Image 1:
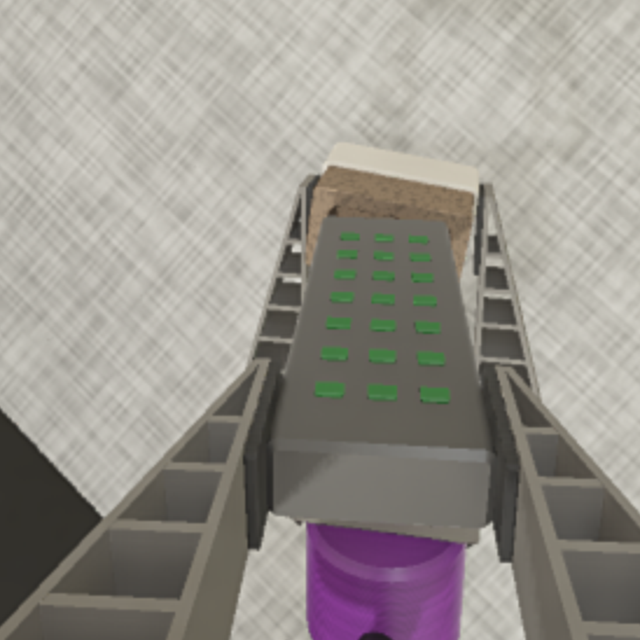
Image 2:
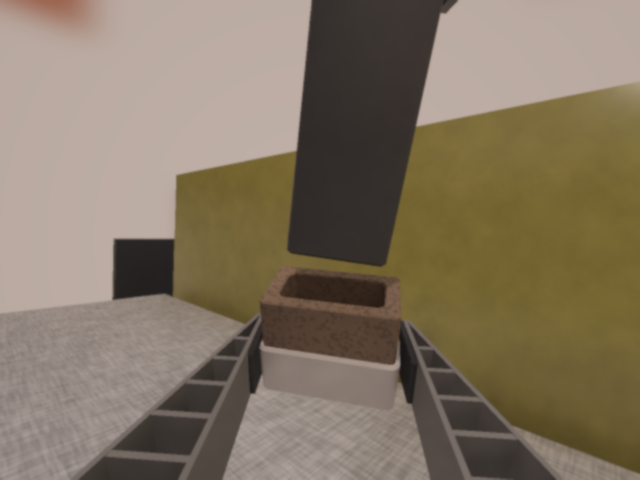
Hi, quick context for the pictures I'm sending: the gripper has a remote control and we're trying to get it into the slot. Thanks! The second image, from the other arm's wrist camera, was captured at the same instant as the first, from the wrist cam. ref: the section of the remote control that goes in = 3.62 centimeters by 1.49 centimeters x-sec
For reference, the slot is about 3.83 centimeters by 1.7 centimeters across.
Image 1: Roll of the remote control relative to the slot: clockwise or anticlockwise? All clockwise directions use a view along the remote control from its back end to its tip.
anticlockwise
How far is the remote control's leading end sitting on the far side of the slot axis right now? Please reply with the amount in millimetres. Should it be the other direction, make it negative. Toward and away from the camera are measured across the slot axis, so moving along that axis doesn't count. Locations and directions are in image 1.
-6
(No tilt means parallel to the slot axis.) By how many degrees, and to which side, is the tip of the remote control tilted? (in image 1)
6° to the left
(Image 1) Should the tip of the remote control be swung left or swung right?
It should be swung right.
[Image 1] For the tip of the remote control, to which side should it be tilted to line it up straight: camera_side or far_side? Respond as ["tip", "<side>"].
["tip", "camera_side"]
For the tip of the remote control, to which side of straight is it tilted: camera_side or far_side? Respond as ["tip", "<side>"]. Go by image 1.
["tip", "far_side"]
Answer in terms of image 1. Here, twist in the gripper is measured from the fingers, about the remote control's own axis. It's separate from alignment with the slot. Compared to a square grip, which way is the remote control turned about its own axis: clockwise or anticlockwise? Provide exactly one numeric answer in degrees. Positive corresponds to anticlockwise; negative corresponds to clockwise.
-1
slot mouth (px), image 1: (385, 242)
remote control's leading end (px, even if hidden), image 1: (383, 241)
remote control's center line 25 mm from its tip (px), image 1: (382, 277)
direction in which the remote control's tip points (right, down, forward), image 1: [0.07, -0.29, 0.95]
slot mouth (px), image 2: (333, 288)
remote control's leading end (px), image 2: (336, 253)
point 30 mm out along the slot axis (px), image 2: (334, 212)
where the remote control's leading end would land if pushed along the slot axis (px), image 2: (335, 280)
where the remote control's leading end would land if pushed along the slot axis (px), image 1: (388, 224)
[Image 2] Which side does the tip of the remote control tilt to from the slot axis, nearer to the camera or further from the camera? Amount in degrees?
4° nearer
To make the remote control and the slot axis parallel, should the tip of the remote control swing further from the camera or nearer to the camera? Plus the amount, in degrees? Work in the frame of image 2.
4° further
